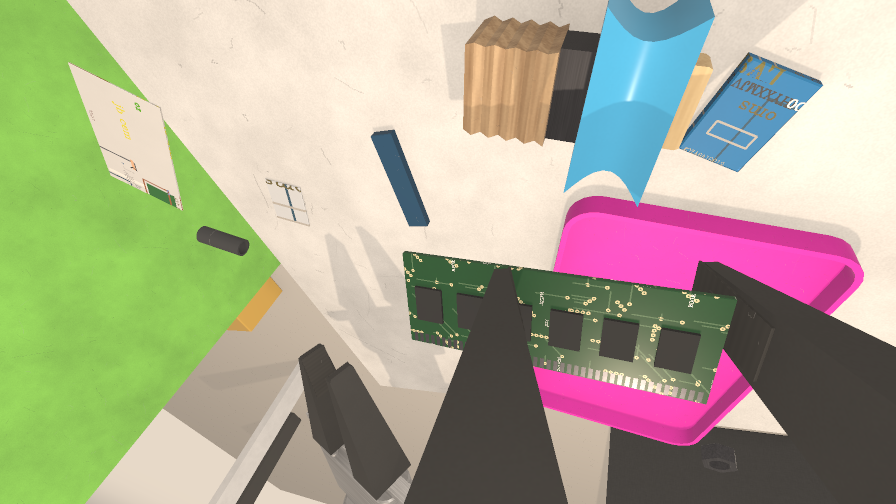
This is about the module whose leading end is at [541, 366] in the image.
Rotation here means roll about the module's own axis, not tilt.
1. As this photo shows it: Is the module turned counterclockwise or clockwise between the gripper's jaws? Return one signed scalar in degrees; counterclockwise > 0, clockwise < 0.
-20.7

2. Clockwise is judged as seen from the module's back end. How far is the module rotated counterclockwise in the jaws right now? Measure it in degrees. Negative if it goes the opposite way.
-20.7

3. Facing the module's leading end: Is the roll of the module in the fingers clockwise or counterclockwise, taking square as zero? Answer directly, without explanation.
counterclockwise

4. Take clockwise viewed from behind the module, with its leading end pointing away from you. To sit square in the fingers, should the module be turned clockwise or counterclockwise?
counterclockwise

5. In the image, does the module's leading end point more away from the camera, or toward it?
away
